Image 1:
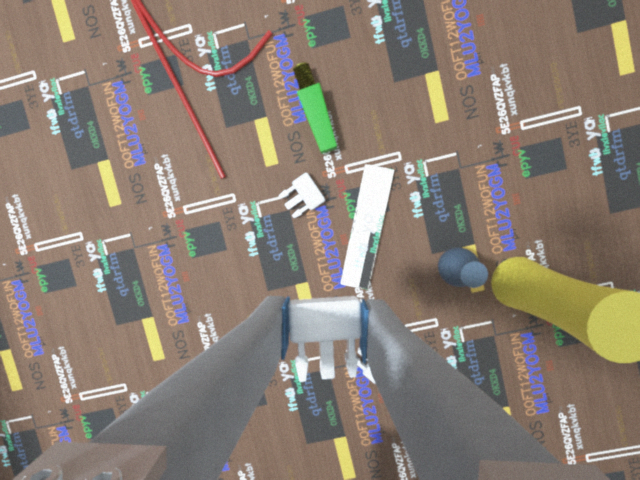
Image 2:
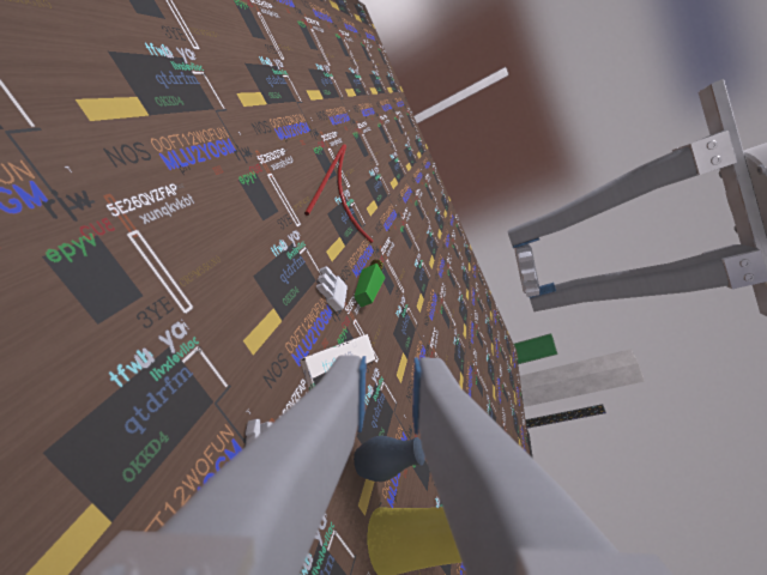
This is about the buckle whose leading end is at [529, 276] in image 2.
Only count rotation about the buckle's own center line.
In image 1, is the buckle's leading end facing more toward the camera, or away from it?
away

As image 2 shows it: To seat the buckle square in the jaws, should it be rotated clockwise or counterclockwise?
counterclockwise
